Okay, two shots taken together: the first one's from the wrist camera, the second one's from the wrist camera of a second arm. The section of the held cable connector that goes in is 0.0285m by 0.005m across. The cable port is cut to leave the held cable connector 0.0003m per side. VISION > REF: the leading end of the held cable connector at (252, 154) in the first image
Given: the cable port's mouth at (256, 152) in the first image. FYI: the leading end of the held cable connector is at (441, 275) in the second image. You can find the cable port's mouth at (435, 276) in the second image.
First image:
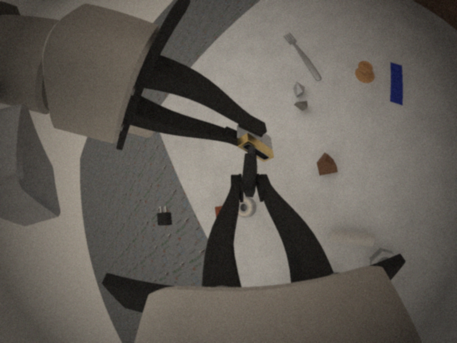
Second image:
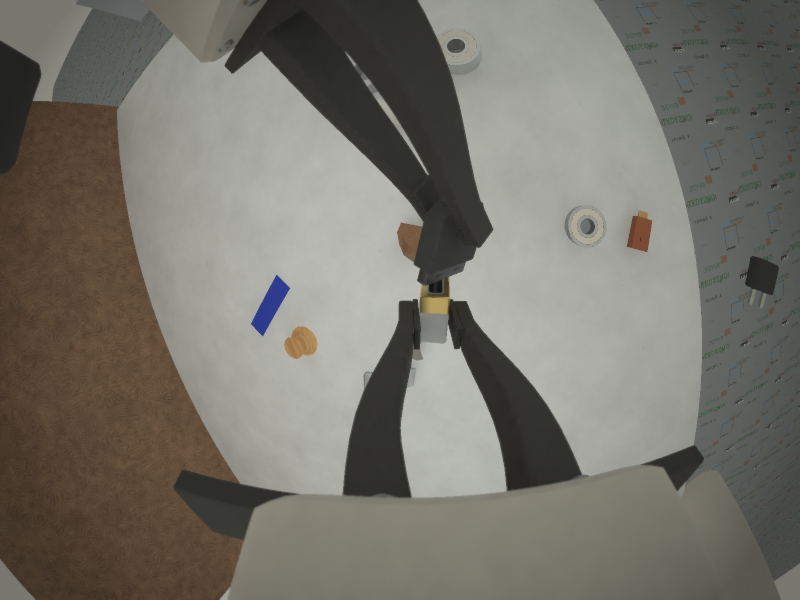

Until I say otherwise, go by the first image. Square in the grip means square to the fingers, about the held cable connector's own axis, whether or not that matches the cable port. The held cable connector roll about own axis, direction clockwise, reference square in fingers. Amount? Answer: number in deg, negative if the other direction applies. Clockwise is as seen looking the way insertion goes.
-9
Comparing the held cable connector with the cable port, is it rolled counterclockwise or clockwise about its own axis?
Clockwise
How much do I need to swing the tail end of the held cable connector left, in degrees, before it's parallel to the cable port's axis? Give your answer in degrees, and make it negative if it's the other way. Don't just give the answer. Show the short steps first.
Leading end at (252, 154)
30 mm back along its center line: (248, 189)
If it were straight, that would be at (255, 188)
The difference has a component of 6.5 px left
At about 1.32 px/mm, that's 6.5 / 1.32 = 4.9 mm
Its tail end leans asin(4.9 / 30) = 9° that way, so its leading end points right
Answer: -9
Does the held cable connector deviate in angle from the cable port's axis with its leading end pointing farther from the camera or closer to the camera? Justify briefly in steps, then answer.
Leading end at (252, 154)
30 mm back along its center line: (248, 189)
If it were straight, that would be at (255, 188)
The difference has a component of 1.6 px farther from the camera
At about 0.49 px/mm, that's 1.6 / 0.49 = 3.3 mm
Its tail end leans asin(3.3 / 30) = 6° that way, so its leading end points closer to the camera
Answer: Closer
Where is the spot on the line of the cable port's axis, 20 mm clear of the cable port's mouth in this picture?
(259, 174)
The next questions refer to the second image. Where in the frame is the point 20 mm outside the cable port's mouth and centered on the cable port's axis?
(437, 233)
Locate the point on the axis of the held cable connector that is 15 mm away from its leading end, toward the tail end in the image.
(450, 243)
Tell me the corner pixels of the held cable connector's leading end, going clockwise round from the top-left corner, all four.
(415, 280), (455, 266), (464, 271), (424, 286)
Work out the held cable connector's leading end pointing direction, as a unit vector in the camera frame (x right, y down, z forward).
[-0.19, 0.84, 0.52]
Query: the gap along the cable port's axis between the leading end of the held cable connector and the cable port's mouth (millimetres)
2.3
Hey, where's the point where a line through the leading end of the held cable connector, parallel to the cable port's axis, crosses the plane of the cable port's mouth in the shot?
(441, 280)
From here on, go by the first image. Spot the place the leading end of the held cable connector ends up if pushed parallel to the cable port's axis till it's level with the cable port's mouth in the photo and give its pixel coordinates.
(252, 152)
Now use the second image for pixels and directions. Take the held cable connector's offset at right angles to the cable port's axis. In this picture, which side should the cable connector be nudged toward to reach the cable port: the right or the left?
It should be nudged toward the left.
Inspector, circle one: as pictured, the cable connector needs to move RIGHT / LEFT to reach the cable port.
Left
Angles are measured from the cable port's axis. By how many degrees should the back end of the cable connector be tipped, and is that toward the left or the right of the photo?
12°, toward the left.
